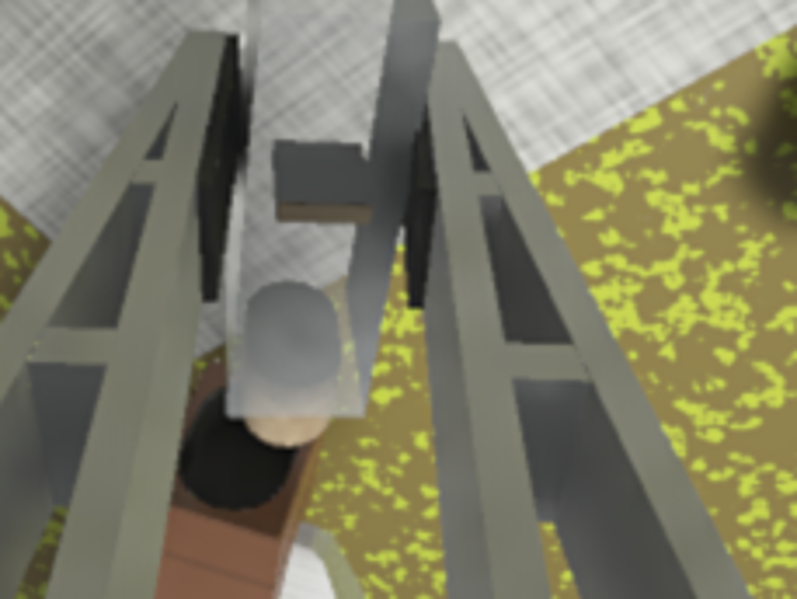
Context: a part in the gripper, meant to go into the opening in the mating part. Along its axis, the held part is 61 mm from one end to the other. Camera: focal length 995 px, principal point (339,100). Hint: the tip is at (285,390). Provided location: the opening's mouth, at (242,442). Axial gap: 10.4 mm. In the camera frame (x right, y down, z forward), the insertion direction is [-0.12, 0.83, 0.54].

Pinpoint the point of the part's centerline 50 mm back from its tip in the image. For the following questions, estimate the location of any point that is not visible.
(327,62)

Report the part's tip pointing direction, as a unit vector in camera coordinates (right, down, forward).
[-0.12, 0.83, 0.54]

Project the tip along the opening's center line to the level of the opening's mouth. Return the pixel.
(278,443)

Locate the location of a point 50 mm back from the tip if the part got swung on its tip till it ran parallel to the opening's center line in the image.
(331,61)

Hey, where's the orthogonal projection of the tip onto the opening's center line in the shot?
(247,389)

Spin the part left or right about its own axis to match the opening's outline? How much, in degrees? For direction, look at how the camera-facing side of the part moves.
Left, 20°

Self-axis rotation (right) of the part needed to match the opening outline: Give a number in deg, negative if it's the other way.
-20

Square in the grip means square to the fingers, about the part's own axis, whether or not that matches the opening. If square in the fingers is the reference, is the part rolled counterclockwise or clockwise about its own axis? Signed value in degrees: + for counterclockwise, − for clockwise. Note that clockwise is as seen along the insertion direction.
+6

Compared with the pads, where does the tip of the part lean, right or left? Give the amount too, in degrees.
Left, 4°

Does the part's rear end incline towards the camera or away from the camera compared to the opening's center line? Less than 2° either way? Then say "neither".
neither

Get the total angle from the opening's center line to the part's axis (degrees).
0°
